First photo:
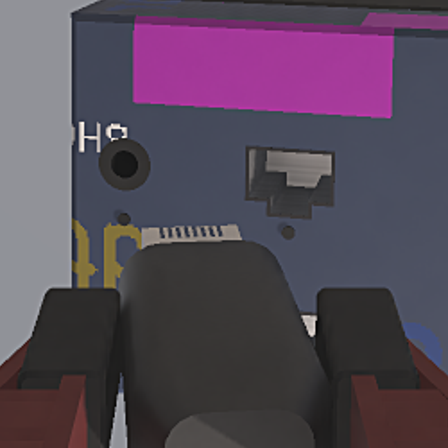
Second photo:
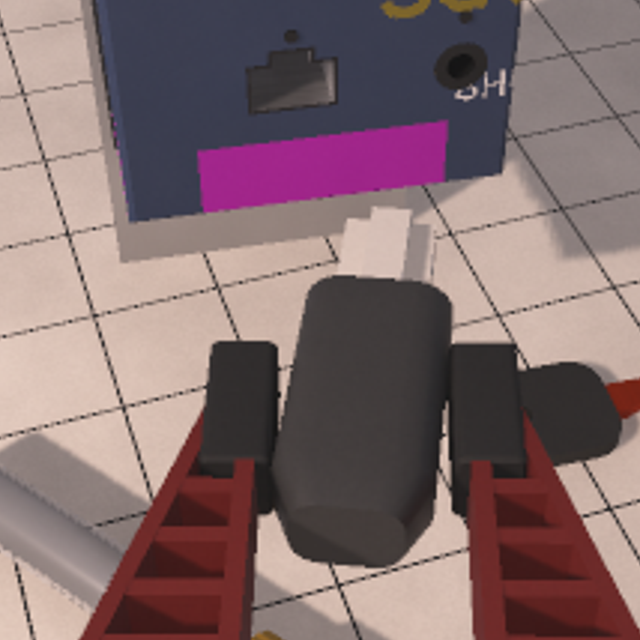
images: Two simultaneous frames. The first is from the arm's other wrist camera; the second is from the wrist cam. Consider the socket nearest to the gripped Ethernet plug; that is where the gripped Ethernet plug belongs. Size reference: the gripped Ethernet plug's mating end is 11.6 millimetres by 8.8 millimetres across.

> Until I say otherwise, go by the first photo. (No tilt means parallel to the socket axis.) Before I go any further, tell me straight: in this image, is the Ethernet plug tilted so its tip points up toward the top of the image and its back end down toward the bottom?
Yes
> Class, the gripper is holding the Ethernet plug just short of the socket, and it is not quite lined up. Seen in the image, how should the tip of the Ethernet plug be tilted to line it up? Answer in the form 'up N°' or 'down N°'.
down 2°
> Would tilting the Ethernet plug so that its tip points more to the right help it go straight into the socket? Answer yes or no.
yes
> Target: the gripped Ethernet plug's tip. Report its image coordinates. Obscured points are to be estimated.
(189, 251)
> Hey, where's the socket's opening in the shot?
(289, 176)
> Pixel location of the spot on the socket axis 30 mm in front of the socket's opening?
(252, 239)
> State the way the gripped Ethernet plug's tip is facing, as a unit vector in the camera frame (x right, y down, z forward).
[-0.11, -0.16, 0.98]
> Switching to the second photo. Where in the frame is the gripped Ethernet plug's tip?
(391, 240)
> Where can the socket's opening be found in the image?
(292, 86)
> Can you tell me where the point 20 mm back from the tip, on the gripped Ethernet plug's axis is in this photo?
(375, 346)
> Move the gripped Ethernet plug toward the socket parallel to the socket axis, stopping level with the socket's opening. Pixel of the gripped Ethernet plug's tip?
(337, 79)
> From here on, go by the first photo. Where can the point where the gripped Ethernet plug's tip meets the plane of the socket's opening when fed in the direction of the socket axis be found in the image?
(245, 174)
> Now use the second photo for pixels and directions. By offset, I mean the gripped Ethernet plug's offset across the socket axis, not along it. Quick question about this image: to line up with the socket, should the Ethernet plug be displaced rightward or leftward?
It should be displaced leftward.
